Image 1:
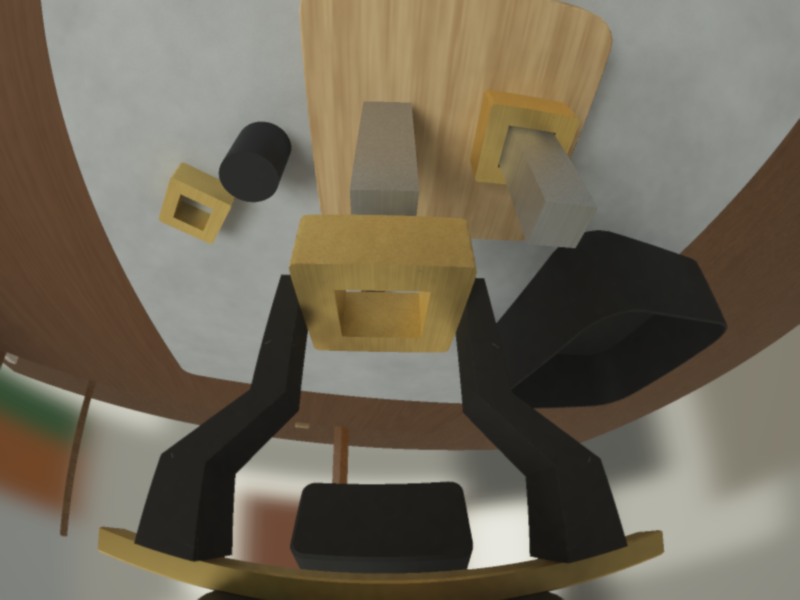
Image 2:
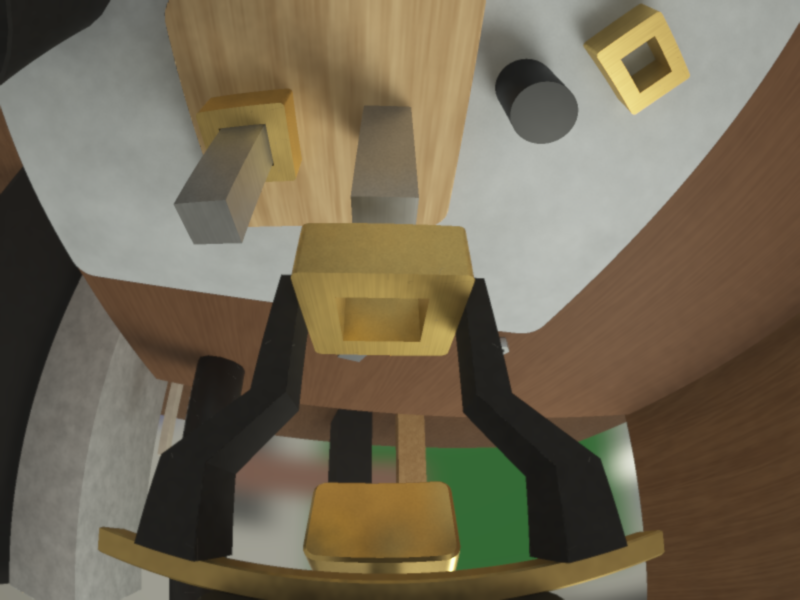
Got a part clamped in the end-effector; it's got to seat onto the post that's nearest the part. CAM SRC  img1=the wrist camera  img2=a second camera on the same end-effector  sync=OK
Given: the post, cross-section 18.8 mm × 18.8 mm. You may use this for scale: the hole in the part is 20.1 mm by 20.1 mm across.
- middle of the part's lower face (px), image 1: [382, 268]
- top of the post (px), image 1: [383, 215]
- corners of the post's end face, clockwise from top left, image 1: [349, 189], [419, 191], [413, 239], [352, 237]
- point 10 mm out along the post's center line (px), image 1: [383, 240]
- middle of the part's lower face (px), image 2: [382, 274]
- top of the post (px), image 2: [384, 221]
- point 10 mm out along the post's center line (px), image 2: [383, 246]
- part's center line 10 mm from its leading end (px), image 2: [382, 307]
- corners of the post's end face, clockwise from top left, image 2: [350, 196], [419, 197], [413, 243], [353, 242]
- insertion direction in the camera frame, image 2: [-0.01, -0.83, 0.56]
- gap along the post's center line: 19.7 mm
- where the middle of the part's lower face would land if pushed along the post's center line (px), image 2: [383, 221]
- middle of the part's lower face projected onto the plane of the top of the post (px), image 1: [384, 215]
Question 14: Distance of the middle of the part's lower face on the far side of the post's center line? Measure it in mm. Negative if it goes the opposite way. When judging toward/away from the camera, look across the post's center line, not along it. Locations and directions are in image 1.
0.1
